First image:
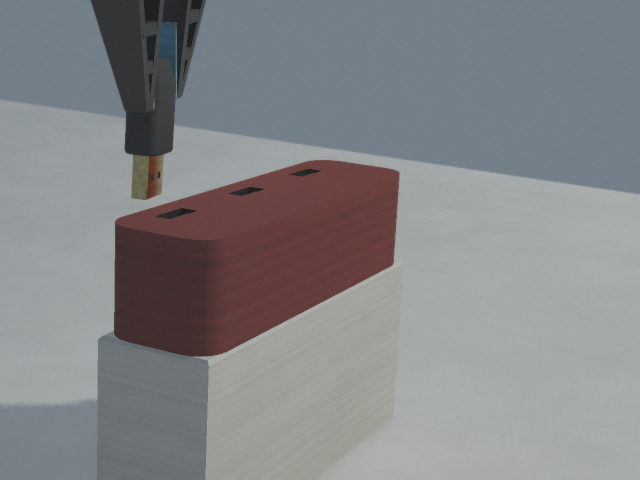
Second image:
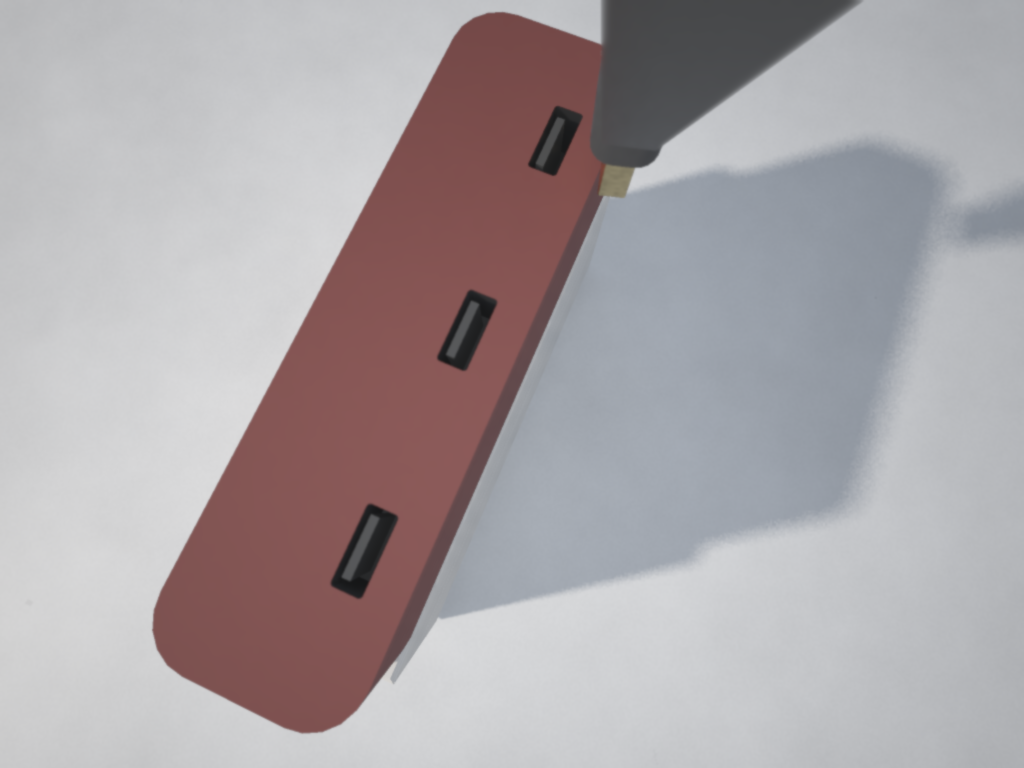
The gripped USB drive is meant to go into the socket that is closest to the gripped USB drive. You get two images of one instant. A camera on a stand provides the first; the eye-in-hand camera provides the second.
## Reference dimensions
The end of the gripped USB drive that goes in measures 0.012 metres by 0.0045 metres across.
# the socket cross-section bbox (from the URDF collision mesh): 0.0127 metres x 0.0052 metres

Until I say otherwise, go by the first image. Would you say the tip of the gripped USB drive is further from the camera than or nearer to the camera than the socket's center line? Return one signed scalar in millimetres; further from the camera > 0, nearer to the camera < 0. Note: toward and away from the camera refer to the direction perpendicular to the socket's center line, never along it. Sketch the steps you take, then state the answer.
The first image: bottom at [146, 196], socket at [176, 213]
The second image: bottom at [615, 162], socket at [555, 140]
Let g be the gap along the axis, d the offset away from the first image's camera, and s the offset to the right in the first image
s ≈ -7.9 mm
In the first image it looks 4.5 mm out along the axis: 0.97 g + 0.23 d = 4.5
In the second image it looks -2.5 mm out along the axis: 0.58 g - 0.77 d - 0.24 s = -2.5
Solving: g = 2.8 mm, d = 7.8 mm
Final answer: 7.8
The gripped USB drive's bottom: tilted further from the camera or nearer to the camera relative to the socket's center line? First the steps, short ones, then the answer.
Bottom at [146, 196]
20 mm back along its center line: [150, 122]
If it were straight, that would be at [147, 122]
The difference has a component of 0.6 px further from the camera
At about 0.61 px/mm, that's 0.6 / 0.61 = 1.0 mm
Its top leans asin(1.0 / 20) = 3° that way, so its bottom points nearer to the camera
Final answer: Nearer
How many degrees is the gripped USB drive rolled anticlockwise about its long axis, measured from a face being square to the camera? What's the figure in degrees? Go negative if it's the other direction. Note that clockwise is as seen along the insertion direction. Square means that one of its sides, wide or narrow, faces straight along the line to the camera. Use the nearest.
-20
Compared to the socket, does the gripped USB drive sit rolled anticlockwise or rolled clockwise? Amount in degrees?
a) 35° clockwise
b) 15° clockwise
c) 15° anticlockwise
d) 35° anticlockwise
c
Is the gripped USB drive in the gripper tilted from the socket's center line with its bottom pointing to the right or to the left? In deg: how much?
Left, 2°
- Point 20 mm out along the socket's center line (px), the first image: [177, 139]
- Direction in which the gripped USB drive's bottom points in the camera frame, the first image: [-0.08, 0.98, 0.20]
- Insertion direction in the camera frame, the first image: [-0.05, 0.97, 0.25]
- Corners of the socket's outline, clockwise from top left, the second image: [555, 104], [584, 114], [555, 177], [526, 166]
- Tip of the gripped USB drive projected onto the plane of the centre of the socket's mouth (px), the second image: [612, 172]
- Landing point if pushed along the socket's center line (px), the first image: [146, 206]
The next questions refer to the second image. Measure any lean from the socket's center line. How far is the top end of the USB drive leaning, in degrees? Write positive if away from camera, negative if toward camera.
-3°
